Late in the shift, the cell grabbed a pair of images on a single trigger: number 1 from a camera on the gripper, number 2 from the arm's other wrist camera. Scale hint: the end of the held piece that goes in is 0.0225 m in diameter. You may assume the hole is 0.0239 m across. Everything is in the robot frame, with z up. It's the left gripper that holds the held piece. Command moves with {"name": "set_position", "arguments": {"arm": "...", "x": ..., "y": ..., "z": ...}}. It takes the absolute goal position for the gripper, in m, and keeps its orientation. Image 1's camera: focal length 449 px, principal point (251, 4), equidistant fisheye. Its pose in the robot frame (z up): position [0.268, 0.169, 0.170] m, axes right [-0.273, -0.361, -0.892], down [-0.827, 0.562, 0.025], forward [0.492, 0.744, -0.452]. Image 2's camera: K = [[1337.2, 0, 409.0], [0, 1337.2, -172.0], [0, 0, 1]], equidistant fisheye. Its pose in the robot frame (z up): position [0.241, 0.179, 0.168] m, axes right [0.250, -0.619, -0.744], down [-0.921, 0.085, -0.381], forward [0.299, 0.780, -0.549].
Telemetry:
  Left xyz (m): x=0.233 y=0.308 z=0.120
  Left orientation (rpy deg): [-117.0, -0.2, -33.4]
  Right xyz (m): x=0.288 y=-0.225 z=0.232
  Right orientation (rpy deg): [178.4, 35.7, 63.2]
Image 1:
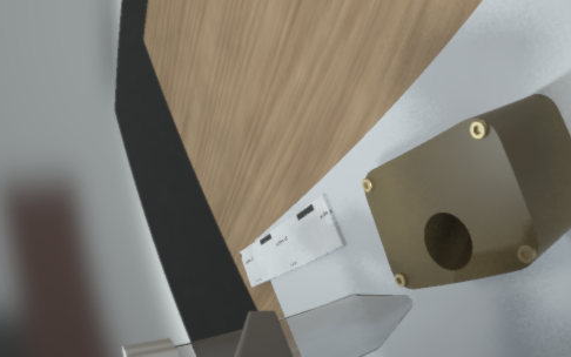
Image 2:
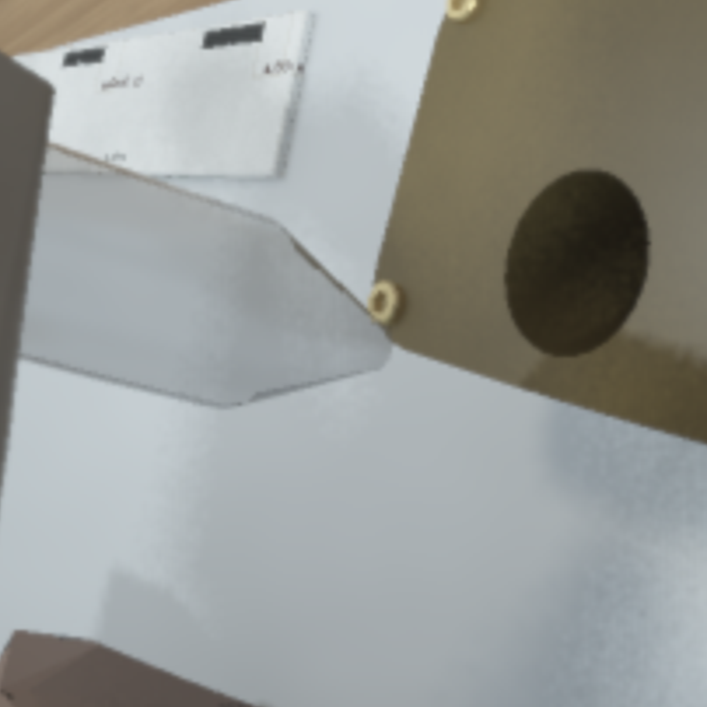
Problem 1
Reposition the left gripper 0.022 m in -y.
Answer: {"name": "set_position", "arguments": {"arm": "left", "x": 0.233, "y": 0.286, "z": 0.120}}
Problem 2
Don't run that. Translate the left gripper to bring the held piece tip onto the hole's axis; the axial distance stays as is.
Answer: {"name": "set_position", "arguments": {"arm": "left", "x": 0.249, "y": 0.298, "z": 0.120}}
